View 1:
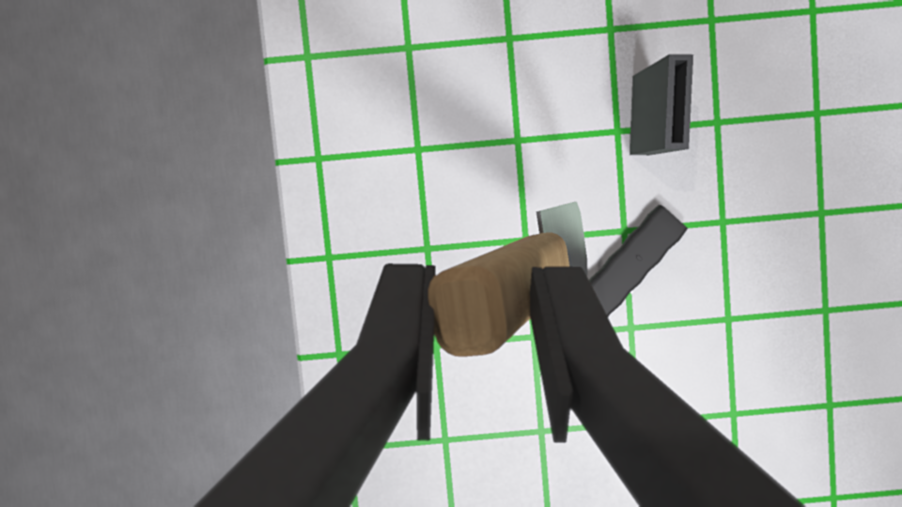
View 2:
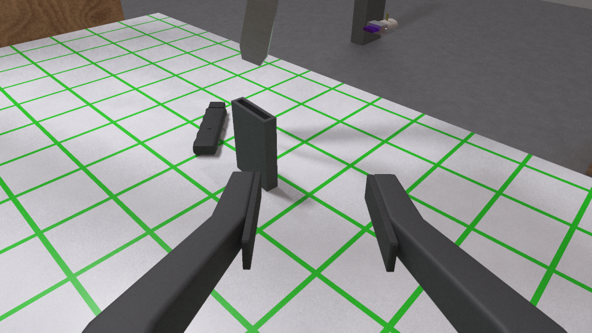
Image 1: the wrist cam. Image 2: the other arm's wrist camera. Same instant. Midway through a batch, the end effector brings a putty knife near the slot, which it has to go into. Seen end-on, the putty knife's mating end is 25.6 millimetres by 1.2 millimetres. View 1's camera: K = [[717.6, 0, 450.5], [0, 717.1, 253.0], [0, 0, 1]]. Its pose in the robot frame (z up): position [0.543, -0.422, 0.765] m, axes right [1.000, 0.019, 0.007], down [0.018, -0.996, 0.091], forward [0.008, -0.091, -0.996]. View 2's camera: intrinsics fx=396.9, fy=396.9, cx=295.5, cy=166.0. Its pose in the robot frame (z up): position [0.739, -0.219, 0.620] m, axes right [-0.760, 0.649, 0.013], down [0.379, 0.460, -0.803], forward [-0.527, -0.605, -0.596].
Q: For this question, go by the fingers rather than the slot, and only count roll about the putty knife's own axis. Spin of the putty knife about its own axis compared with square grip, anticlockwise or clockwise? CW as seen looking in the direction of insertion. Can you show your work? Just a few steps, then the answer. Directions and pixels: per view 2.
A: Across its tip, its midline runs from (242, 59) to (260, 66)
Square in the fingers, that would run from (244, 59) to (258, 66)
So it's rolled about 11° anticlockwise
=> Anticlockwise
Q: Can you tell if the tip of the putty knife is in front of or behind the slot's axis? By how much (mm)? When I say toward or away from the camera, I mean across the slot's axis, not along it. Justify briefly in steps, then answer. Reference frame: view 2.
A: View 2: tip at (251, 62), slot at (252, 108)
View 1: tip at (583, 236), slot at (679, 101)
Let g be the gap along the axis, d the offset away from view 2's camera, and s the offset to the right in view 2
s ≈ 0.4 mm
In view 2 it looks 31.4 mm out along the axis: 0.88 g + 0.47 d = 31.4
In view 1 it looks -44.0 mm out along the axis: 0.32 g - 0.78 d - 0.54 s = -44.0
Solving: g = 4.7 mm, d = 58.1 mm
=> Behind, 58.1 mm
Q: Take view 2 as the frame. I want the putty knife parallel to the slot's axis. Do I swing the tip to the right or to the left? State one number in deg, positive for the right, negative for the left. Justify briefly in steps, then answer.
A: Tip at (251, 62)
30 mm back along its center line: (259, 17)
If it were straight, that would be at (248, 17)
The difference has a component of 11.2 px to the right
At about 1.54 px/mm, that's 11.2 / 1.54 = 7.3 mm
Its rear end leans asin(7.3 / 30) = 14° that way, so its tip points to the left
=> 14
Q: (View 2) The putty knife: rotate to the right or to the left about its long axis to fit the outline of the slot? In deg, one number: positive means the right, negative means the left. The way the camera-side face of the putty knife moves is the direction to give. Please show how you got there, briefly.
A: Across its tip, its midline runs from (242, 59) to (260, 66)
Matched to the slot, that would run from (244, 59) to (258, 66)
So it's rolled about 10° to the right
=> -10
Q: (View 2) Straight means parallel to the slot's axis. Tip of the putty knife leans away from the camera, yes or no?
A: No
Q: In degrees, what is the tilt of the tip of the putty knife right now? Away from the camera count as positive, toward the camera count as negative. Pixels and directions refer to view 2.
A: -12°
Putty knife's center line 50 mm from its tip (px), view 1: (560, 251)
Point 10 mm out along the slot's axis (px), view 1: (688, 98)
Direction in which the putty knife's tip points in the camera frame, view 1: [0.30, -0.11, 0.95]
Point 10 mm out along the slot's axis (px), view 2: (252, 93)
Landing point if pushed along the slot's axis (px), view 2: (251, 68)
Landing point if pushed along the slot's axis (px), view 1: (581, 235)
